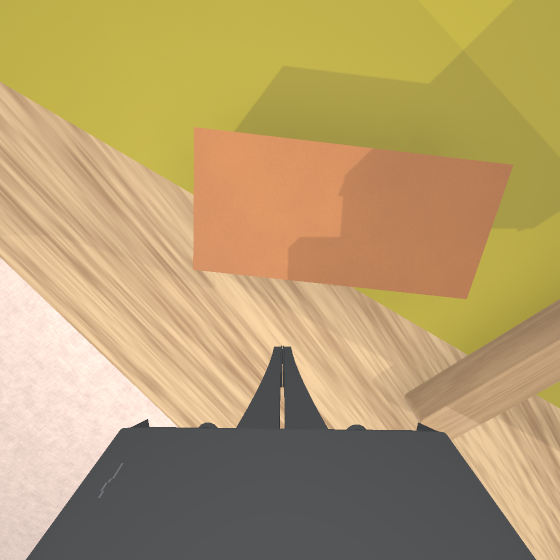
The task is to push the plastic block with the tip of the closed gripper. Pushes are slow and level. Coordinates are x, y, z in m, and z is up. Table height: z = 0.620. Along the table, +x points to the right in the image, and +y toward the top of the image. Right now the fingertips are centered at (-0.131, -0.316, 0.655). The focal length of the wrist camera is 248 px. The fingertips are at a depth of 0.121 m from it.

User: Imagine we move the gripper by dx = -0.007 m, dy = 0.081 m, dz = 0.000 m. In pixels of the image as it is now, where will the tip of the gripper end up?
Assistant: (264, 172)

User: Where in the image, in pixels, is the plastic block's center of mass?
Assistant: (333, 218)

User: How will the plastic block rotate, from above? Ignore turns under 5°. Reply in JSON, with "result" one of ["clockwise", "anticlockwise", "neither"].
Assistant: {"result": "clockwise"}

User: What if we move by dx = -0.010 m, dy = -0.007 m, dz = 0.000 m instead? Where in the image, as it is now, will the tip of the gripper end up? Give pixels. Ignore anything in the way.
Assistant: (261, 364)

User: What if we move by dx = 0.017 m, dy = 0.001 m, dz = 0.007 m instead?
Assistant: (318, 358)

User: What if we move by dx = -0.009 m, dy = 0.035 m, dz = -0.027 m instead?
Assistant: (267, 268)
